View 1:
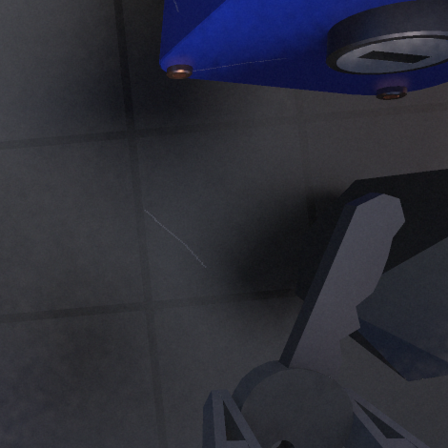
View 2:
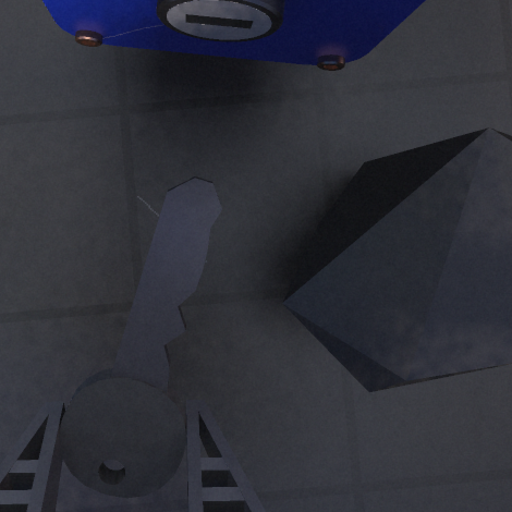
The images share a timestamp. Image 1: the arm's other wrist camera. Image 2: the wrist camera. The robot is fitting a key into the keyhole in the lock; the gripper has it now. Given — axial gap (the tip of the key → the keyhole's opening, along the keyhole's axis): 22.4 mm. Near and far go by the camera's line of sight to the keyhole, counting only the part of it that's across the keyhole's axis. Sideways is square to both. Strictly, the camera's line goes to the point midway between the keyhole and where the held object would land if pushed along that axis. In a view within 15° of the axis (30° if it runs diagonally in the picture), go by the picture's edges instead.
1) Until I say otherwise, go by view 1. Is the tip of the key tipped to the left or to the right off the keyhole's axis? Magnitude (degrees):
15° right
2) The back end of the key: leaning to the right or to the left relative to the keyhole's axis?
left
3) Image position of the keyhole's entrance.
(393, 56)
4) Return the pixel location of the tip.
(384, 195)
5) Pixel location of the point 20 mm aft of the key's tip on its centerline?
(334, 311)
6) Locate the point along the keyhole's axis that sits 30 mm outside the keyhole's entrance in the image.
(380, 243)
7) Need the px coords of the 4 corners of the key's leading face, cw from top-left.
(370, 192), (383, 193), (399, 198), (385, 197)
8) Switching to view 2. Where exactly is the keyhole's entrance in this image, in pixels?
(218, 21)
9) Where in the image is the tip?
(203, 179)
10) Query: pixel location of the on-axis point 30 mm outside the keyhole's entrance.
(197, 234)
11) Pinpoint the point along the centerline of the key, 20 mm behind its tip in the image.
(162, 312)
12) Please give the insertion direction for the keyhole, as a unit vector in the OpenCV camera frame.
[0.10, -0.99, 0.04]
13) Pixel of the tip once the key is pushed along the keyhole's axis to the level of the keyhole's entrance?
(219, 21)
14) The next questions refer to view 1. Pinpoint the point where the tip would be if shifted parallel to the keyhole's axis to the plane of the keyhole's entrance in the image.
(394, 56)
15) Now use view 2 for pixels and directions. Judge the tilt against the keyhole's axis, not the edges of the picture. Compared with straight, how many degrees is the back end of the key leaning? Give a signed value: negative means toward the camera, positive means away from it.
+10°
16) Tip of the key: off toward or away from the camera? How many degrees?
Toward, 10°
